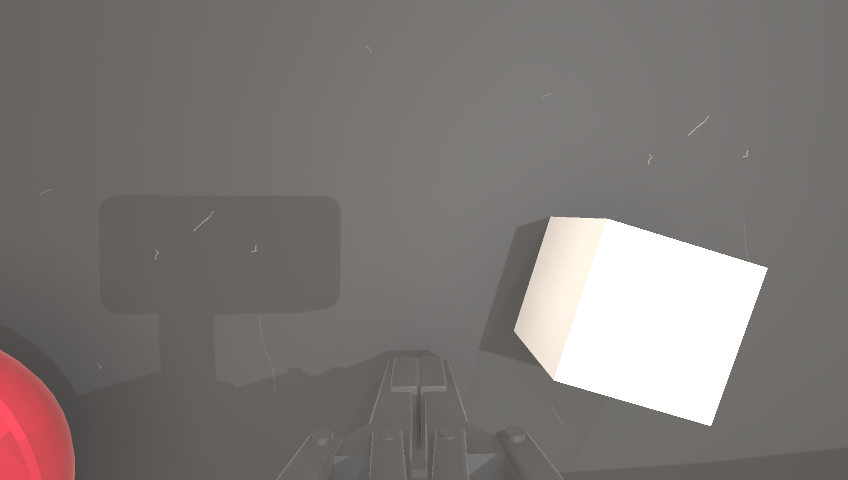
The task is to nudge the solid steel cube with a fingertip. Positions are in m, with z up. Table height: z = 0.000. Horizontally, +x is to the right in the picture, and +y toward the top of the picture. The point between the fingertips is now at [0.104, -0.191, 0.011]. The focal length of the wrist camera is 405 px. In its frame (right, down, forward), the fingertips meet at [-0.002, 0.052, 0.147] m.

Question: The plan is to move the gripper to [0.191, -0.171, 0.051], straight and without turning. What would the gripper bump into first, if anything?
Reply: The solid steel cube

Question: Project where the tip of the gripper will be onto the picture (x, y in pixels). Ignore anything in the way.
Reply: [747, 372]

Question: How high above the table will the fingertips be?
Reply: 0.051 m

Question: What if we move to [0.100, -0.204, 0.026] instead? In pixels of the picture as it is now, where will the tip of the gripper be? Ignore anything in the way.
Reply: [406, 441]
